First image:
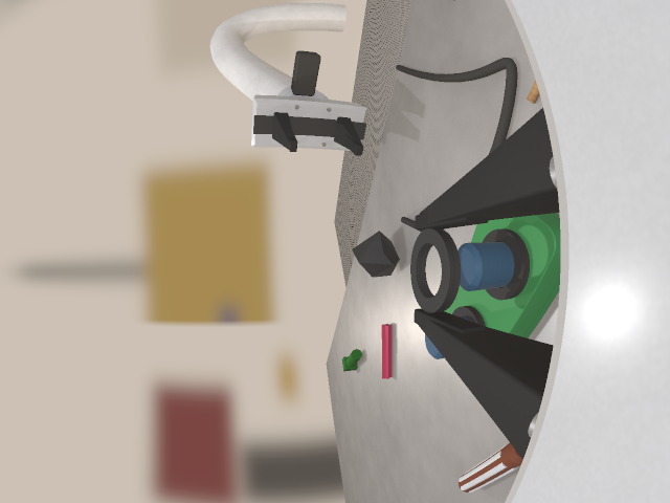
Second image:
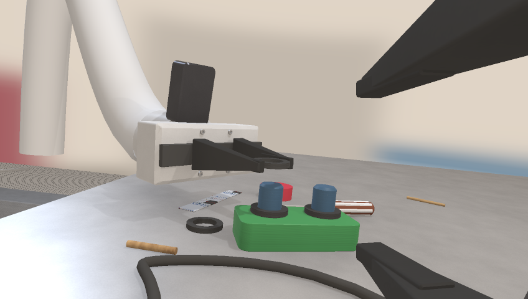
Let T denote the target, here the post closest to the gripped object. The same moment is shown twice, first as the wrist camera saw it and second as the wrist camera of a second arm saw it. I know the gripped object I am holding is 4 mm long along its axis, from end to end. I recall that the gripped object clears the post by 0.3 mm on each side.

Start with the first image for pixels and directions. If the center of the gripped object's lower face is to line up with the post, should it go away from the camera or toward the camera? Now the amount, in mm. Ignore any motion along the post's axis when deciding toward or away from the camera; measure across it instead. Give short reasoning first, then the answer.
The first image: leading end at (438,270), post at (463,267)
The second image: leading end at (270,165), post at (271,183)
Let g be the gap along the axis, d the offset away from the first image's camera, and s the offset downward in the first image
s ≈ 0.4 mm
In the first image it looks 9.9 mm out along the axis: 0.82 g + 0.57 d = 9.9
In the second image it looks -2.2 mm across the axis (right is positive): 0.82 d + 0.57 s = -2.2
Solving: g = 14.1 mm, d = -3.0 mm
Answer: Away, 3.0 mm
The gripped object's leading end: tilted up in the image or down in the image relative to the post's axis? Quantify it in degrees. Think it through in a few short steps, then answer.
Leading end at (438,270)
10 mm back along its center line: (414,271)
If it were straight, that would be at (414,272)
The difference has a component of 1.0 px up in the image
At about 2.76 px/mm, that's 1.0 / 2.76 = 0.4 mm
Its tail end leans asin(0.4 / 10) = 2° that way, so its leading end points down in the image
Answer: Down, 2°
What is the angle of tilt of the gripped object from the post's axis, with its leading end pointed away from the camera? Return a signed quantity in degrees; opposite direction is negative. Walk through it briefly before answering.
Leading end at (438,270)
10 mm back along its center line: (414,271)
If it were straight, that would be at (414,272)
The difference has a component of 0.1 px toward the camera
At about 1.16 px/mm, that's 0.1 / 1.16 = 0.1 mm
Its tail end leans asin(0.1 / 10) = 1° that way, so its leading end points away from the camera
Answer: 1
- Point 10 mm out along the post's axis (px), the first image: (443,268)
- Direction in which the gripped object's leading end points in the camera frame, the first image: [0.99, 0.00, 0.16]
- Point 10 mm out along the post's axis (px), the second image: (273,171)
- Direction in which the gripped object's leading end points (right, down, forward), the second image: [-0.07, 0.99, 0.11]
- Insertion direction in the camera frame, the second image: [-0.09, 0.99, 0.09]
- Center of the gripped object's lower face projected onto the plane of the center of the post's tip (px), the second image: (269,182)
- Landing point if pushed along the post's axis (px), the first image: (467,268)
